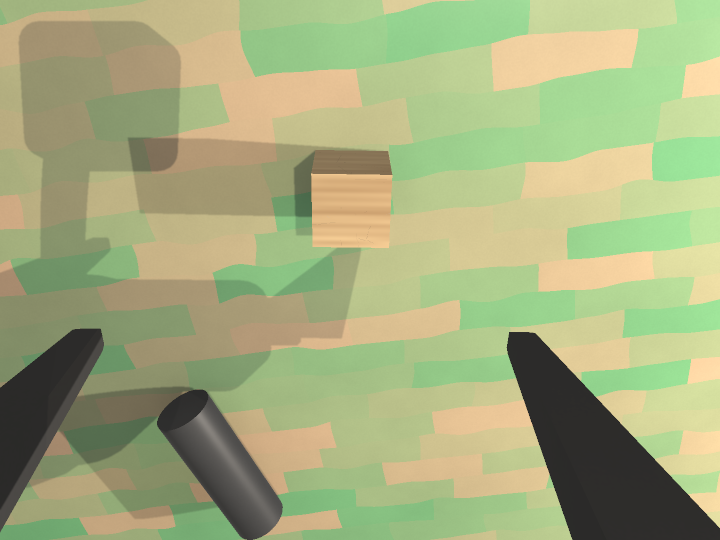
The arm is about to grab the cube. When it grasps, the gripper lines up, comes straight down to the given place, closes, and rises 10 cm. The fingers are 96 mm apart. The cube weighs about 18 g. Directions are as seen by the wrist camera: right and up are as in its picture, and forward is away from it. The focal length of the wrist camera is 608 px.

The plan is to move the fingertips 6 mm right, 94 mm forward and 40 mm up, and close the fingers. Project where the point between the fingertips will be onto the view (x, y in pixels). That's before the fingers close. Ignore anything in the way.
(342, 210)

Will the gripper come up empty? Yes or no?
Yes
